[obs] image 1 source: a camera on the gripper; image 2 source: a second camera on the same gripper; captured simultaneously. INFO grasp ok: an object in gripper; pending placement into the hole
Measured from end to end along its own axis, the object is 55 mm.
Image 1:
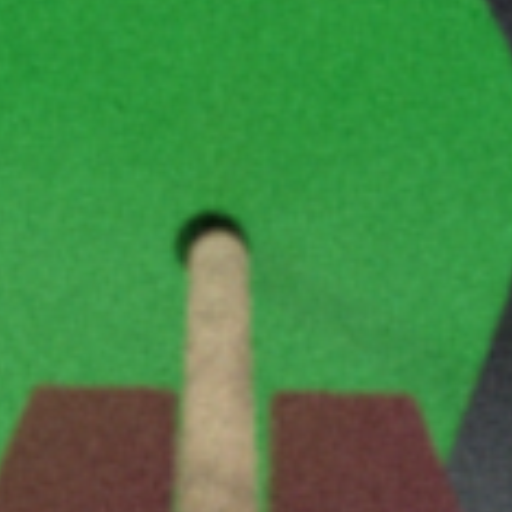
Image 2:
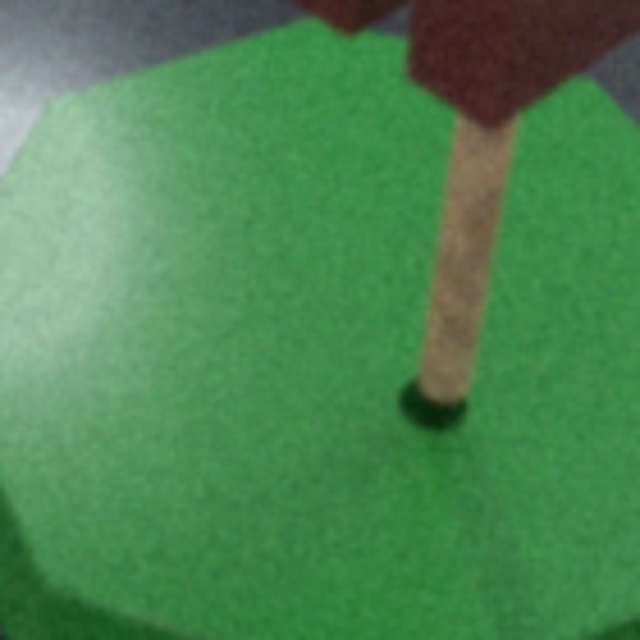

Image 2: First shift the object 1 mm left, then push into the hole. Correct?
Yes. It's already straight, so go ahead.
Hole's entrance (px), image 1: [211, 246]
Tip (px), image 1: [218, 259]
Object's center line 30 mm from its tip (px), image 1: [218, 464]
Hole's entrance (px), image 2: [433, 403]
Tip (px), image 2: [443, 382]
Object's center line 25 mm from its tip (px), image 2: [481, 153]
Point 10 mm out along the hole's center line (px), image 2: [445, 320]
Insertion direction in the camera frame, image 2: [0.00, 0.78, 0.63]
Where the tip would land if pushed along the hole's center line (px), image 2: [440, 406]
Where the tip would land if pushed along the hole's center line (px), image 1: [219, 244]
